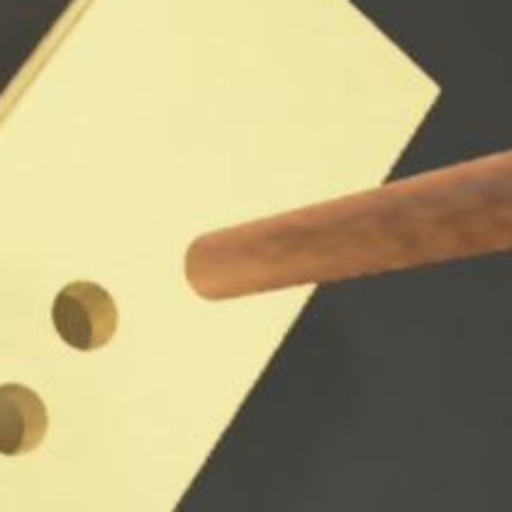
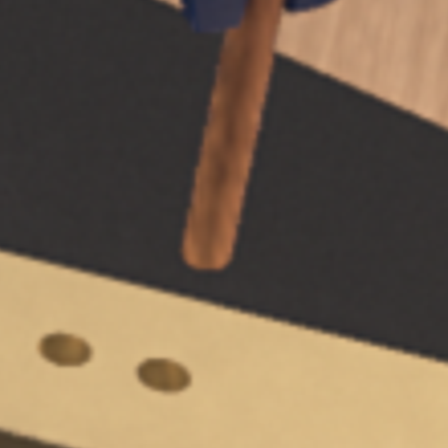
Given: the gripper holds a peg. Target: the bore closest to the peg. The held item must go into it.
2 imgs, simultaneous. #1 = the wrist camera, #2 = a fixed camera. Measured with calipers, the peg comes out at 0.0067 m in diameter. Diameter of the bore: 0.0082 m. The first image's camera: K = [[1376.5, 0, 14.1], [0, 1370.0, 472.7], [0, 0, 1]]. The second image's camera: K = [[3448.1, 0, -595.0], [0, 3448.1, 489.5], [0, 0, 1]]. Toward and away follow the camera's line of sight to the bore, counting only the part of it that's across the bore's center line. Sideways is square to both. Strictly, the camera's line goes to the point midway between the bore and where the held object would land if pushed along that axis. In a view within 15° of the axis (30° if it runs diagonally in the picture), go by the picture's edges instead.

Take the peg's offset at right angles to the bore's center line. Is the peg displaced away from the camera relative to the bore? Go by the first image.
Yes

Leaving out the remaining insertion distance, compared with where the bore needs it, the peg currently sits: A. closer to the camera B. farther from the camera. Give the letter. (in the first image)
B

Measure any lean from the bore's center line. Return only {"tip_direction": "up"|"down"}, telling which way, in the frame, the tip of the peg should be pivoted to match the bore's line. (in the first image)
{"tip_direction": "down"}

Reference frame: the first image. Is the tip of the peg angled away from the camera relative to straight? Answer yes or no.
no

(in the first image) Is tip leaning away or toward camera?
toward

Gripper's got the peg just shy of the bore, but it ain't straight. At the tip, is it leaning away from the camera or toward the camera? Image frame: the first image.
Toward
